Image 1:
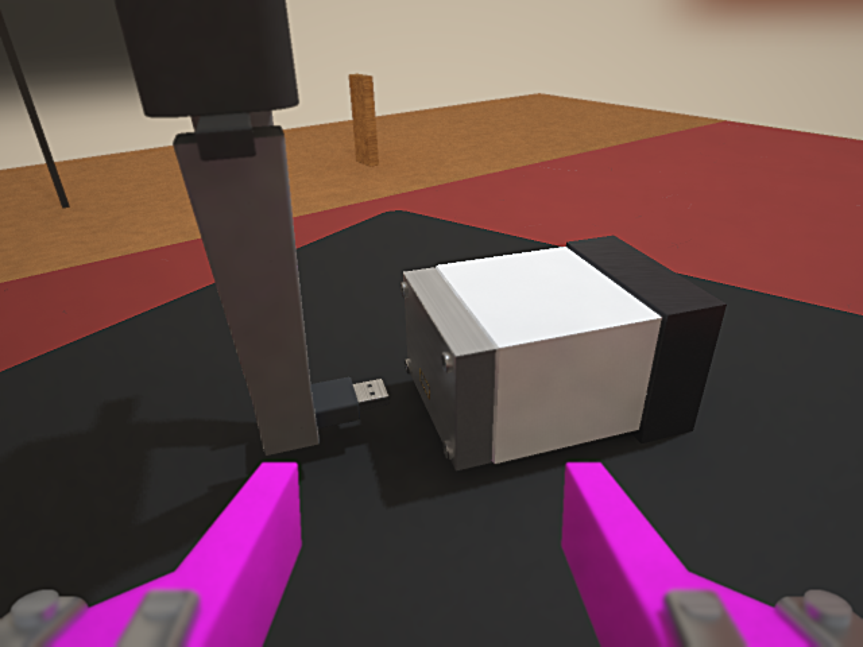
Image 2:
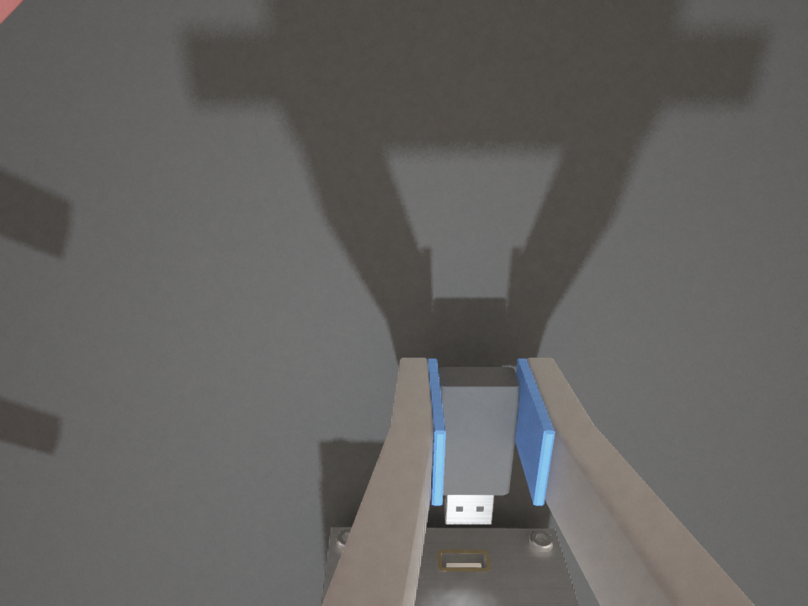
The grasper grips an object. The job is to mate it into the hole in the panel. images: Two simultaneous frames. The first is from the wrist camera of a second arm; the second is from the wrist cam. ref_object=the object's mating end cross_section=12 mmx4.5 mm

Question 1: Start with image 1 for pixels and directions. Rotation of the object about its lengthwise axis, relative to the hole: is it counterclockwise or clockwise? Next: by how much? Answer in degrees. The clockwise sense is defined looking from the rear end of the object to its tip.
0.0°

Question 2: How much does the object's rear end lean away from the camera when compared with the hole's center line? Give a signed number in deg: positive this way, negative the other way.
-0.4

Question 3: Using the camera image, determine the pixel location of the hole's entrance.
[424, 383]

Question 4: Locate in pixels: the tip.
[385, 391]

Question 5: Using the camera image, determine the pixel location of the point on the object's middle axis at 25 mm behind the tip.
[321, 404]

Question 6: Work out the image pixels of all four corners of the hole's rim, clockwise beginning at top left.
[420, 370], [428, 387], [429, 397], [420, 380]

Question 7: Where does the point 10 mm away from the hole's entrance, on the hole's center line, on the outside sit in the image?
[400, 388]

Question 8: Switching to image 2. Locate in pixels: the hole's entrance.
[463, 560]

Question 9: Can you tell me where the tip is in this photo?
[467, 518]

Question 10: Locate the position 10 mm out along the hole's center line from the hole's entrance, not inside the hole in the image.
[465, 534]

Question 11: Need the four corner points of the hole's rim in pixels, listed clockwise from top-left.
[440, 553], [484, 553], [487, 568], [442, 567]

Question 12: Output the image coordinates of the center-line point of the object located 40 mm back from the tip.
[476, 392]

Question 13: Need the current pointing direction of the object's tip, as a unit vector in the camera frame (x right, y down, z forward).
[0.00, 0.90, 0.44]

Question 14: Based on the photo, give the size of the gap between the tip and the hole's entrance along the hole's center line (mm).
15.8 mm

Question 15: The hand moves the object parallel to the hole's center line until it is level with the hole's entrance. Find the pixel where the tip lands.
[463, 560]

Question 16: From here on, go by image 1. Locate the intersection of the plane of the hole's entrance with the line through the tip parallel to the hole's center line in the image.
[424, 383]
